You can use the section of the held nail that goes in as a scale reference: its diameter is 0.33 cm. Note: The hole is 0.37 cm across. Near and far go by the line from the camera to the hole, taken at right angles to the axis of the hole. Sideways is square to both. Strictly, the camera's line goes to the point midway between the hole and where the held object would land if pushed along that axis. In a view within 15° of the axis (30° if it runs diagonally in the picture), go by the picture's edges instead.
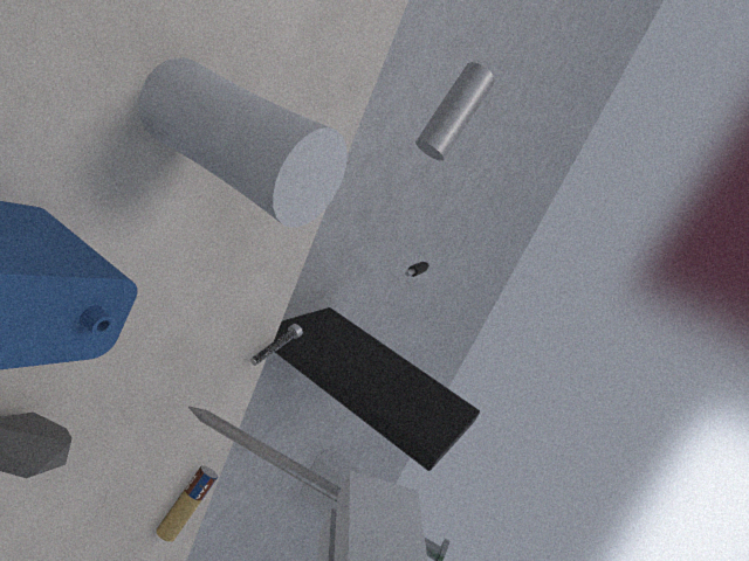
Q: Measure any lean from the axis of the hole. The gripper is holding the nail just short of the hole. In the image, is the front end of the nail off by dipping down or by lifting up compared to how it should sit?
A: down
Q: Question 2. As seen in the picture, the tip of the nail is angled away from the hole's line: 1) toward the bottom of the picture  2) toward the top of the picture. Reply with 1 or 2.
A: 1
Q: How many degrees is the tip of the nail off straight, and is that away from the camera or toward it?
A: 5.1°, toward the camera
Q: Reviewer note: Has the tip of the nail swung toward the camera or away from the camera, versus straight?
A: The tip has swung 5.1° toward the camera.
